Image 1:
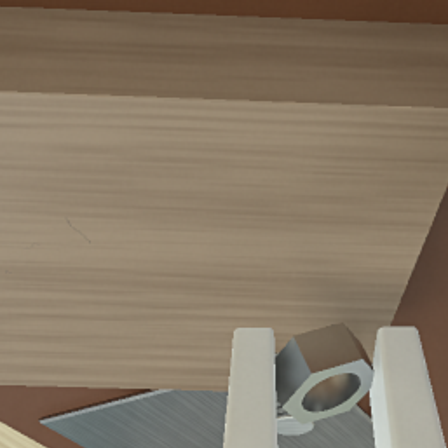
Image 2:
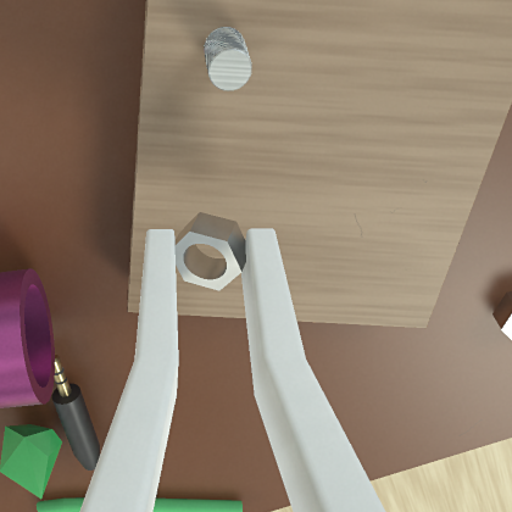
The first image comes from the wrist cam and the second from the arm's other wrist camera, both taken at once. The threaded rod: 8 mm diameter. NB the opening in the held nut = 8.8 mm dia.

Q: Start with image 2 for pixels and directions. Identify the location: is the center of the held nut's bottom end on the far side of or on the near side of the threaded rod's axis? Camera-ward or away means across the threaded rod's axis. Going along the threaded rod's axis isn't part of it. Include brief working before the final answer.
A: Image 2: leading end at (214, 241), threaded rod at (230, 70)
Image 1: leading end at (312, 354), threaded rod at (291, 426)
Let g be the gap along the axis, d the offset away from image 2's camera, and s the offset to the right in image 2
s ≈ -8.5 mm
In image 2 it looks 30.7 mm out along the axis: 0.35 g + 0.93 d + 0.08 s = 30.7
In image 1 it looks -10.1 mm out along the axis: 0.91 g - 0.4 d + 0.07 s = -10.1
Solving: g = 3.8 mm, d = 32.3 mm
Final answer: Far side
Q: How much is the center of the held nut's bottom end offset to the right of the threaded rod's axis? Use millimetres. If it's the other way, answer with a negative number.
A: -8.5
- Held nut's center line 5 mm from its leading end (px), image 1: (326, 382)
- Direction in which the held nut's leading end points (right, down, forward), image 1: [-0.34, -0.80, 0.49]
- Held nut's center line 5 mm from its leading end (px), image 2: (207, 256)
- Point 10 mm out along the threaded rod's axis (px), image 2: (235, 91)
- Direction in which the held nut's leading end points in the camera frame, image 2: [0.37, -0.64, 0.67]
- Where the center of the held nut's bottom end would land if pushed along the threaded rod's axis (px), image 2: (213, 231)
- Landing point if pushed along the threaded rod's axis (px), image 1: (311, 332)
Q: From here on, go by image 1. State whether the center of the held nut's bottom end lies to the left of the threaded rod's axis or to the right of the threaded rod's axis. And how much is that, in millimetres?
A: 3.5 mm right
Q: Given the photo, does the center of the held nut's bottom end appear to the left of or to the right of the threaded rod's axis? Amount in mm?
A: 3.5 mm right
